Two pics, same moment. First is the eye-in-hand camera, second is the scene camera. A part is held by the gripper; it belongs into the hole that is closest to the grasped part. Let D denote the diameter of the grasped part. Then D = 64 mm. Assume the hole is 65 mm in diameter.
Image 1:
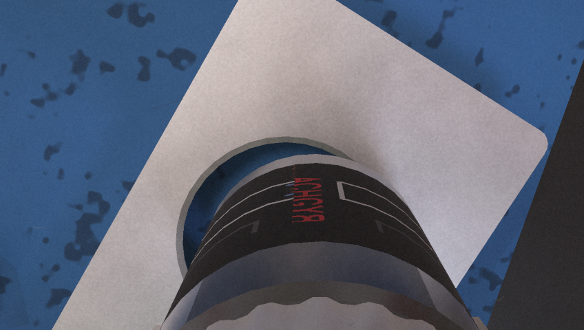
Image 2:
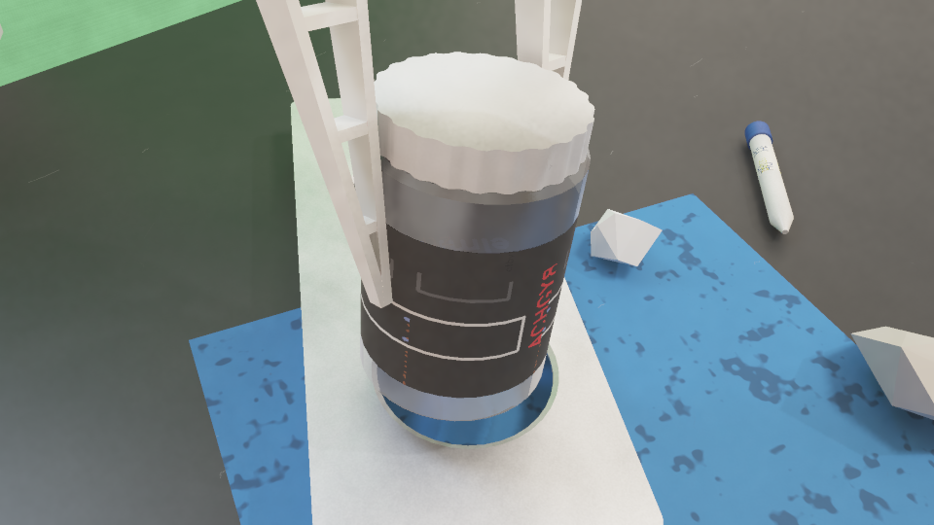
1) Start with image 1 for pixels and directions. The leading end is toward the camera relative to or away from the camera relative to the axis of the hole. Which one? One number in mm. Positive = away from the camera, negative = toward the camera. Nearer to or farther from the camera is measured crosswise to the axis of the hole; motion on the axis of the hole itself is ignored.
2.0
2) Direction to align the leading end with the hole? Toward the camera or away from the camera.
Toward
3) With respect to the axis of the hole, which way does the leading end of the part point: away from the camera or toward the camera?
Toward
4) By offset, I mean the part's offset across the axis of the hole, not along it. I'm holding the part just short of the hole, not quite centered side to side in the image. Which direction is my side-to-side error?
Rightward.
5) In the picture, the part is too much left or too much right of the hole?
Too much right
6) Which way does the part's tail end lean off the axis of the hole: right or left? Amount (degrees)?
6.5 degrees left
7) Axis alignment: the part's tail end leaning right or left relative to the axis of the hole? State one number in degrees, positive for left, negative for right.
6.5
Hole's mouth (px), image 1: (284, 243)
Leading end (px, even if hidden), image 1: (313, 256)
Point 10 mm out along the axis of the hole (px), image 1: (287, 253)
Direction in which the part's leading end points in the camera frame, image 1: [0.02, -0.24, 0.97]
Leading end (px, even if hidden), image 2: (452, 353)
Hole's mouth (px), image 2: (465, 366)
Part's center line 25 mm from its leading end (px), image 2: (458, 299)
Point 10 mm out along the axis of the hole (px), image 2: (467, 349)
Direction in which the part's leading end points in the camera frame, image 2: [-0.10, 0.79, 0.60]
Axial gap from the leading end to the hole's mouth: 13.5 mm
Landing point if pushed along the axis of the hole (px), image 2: (450, 377)
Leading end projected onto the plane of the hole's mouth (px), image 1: (308, 242)
